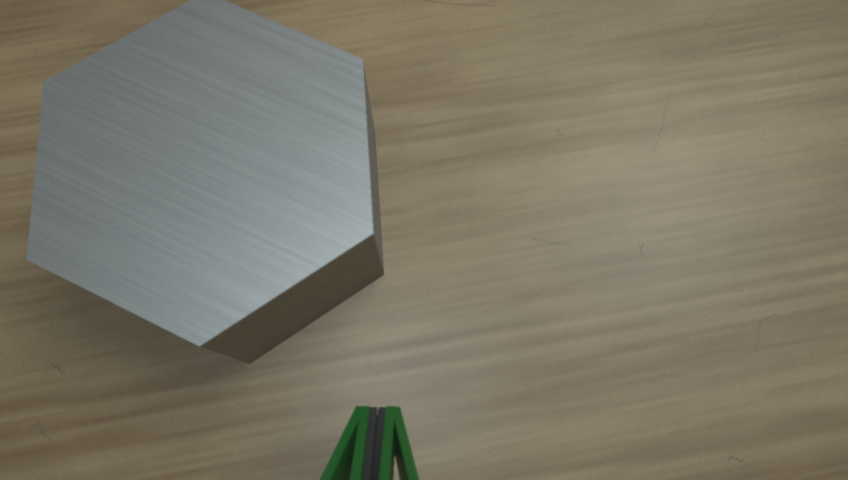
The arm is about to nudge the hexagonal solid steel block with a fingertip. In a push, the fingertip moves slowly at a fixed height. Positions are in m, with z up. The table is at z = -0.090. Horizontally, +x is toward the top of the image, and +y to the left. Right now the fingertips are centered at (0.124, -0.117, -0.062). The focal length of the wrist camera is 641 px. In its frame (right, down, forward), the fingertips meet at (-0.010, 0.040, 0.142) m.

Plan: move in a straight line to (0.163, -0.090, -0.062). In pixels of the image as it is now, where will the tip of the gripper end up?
(270, 254)

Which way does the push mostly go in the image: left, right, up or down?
up

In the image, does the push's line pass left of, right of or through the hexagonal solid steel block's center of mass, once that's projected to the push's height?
Through it

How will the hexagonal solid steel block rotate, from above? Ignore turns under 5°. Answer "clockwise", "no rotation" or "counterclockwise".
no rotation

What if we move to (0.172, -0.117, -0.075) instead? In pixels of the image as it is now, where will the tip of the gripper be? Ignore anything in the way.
(385, 232)

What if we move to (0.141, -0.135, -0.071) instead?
(458, 350)

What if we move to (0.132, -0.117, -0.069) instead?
(381, 386)
